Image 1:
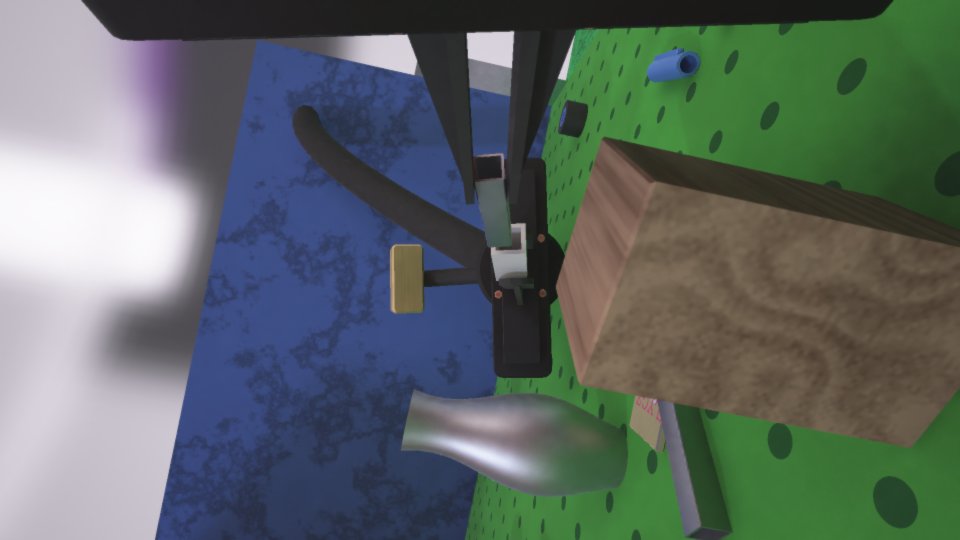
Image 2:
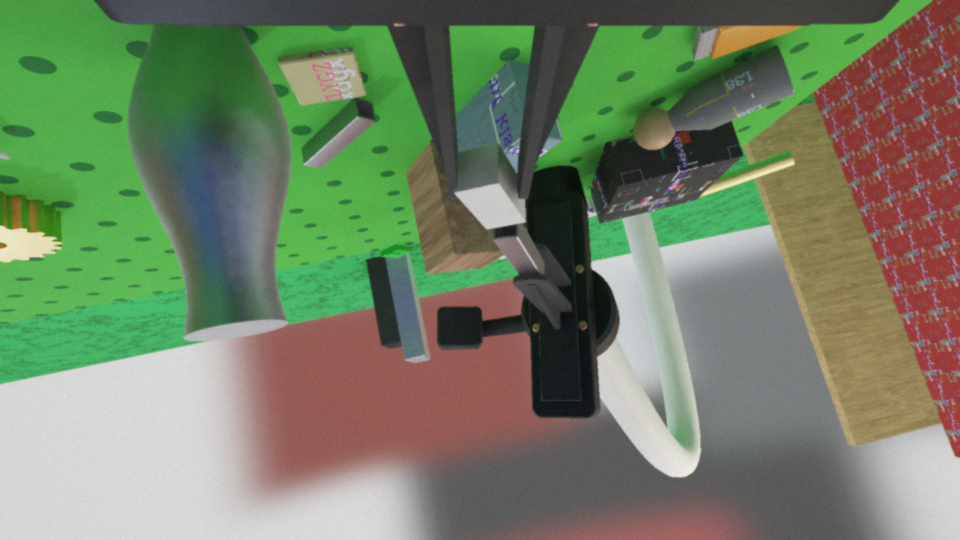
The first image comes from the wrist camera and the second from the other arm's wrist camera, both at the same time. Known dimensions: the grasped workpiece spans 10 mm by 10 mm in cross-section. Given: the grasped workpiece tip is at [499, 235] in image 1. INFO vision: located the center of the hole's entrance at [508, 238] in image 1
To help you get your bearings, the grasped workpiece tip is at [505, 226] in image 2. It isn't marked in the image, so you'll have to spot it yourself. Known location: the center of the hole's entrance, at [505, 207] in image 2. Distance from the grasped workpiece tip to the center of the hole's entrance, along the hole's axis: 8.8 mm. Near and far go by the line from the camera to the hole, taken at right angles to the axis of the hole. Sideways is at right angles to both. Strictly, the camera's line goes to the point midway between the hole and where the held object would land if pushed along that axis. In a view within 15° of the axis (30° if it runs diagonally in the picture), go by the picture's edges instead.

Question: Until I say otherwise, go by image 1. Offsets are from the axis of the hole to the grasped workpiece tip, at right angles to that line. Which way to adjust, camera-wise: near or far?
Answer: Far.

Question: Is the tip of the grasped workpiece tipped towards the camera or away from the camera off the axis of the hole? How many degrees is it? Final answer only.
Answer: Away, 4°

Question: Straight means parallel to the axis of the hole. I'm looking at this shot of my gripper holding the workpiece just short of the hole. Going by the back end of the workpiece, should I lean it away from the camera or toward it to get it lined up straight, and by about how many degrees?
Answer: Away from the camera, 4°

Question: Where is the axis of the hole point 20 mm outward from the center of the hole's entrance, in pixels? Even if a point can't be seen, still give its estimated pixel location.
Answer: [505, 214]

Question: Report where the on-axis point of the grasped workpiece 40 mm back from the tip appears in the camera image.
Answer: [491, 183]

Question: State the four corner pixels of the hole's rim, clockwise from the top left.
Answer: [495, 228], [520, 227], [521, 249], [495, 250]

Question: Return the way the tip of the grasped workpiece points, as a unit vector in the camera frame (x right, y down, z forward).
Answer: [0.11, 0.37, 0.92]

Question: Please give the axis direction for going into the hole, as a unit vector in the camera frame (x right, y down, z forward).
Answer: [0.11, 0.43, 0.90]

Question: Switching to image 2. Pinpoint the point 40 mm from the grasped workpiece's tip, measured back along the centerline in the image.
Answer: [529, 264]

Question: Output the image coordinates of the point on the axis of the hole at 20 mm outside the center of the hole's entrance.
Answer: [522, 230]

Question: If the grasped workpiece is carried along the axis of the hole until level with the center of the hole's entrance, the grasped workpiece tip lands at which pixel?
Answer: [496, 216]

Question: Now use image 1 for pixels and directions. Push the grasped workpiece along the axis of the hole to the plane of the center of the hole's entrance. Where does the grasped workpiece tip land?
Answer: [501, 245]
